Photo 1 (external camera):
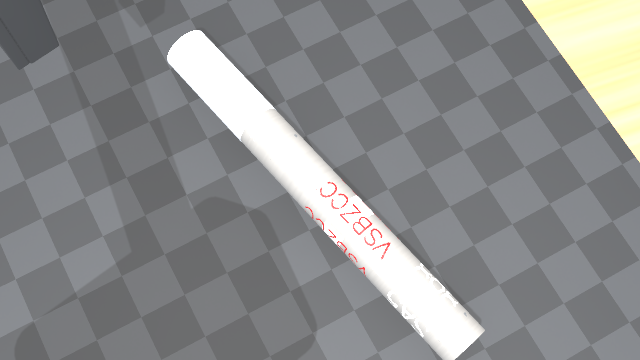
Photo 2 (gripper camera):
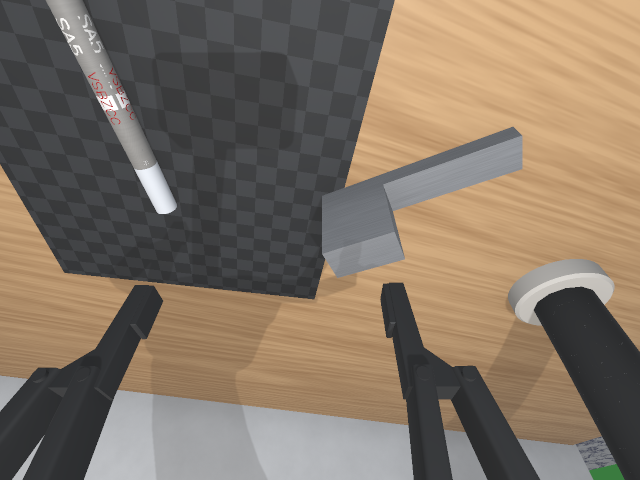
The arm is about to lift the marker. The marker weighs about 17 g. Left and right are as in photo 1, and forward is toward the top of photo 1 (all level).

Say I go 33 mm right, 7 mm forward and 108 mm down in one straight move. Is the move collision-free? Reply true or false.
true
